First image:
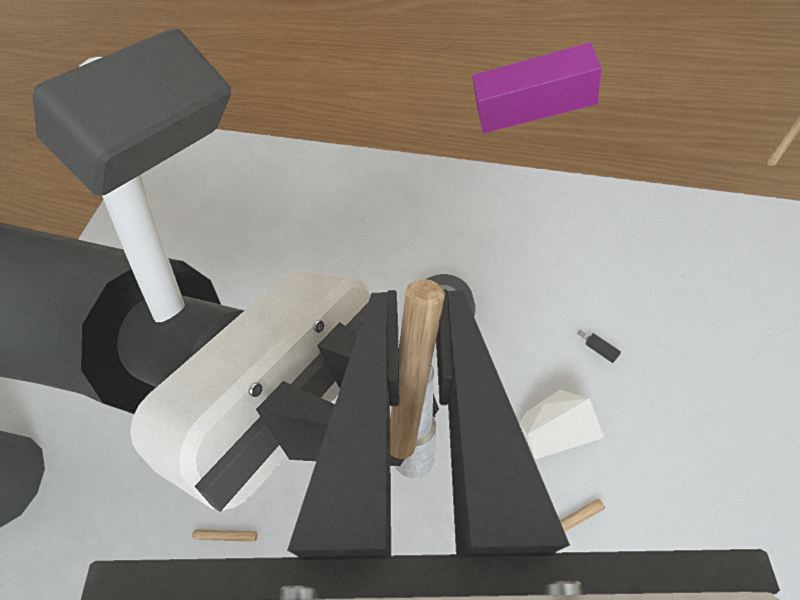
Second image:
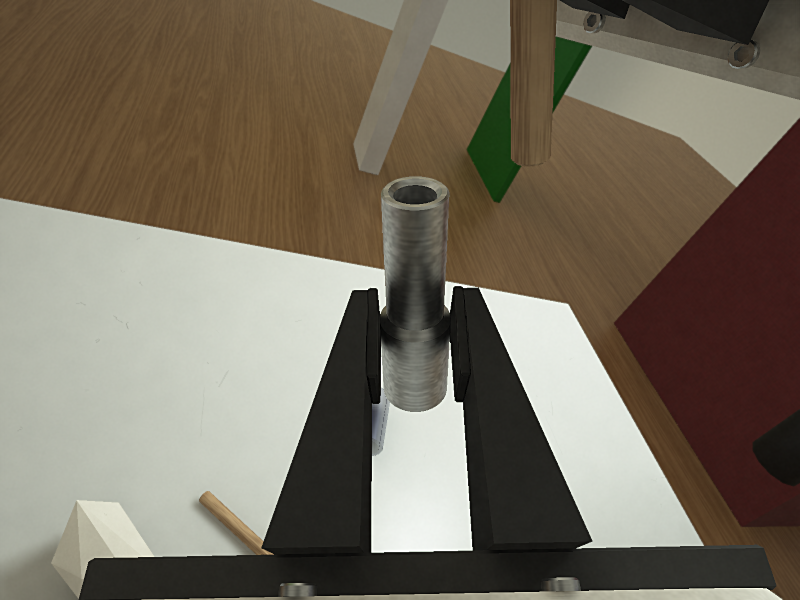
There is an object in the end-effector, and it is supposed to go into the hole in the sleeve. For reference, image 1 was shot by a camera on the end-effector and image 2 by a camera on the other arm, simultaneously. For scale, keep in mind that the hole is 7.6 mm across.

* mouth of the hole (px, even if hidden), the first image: (413, 371)
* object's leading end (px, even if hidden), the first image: (400, 447)
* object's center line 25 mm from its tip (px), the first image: (410, 384)
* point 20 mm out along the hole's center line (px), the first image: (413, 324)
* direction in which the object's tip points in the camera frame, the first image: [-0.09, 0.74, 0.67]
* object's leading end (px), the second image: (530, 160)
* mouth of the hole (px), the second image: (415, 191)
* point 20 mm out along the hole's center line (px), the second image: (415, 68)
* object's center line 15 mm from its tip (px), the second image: (532, 75)
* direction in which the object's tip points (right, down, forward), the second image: [0.13, 0.80, 0.59]
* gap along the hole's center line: 0.5 mm
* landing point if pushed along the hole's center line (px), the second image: (530, 162)
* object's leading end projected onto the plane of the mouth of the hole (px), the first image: (400, 448)
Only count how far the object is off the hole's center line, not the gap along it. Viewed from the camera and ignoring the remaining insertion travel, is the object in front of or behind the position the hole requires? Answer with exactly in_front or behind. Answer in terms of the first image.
in_front
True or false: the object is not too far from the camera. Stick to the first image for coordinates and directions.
True
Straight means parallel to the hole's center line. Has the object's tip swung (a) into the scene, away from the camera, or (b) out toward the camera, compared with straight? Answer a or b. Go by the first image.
b
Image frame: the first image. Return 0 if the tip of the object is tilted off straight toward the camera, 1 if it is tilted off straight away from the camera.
0
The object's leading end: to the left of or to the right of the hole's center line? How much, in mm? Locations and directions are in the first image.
3.6 mm left
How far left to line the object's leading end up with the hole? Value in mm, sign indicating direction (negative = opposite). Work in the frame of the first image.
-3.6
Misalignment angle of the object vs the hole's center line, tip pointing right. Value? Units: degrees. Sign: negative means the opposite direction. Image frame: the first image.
-6
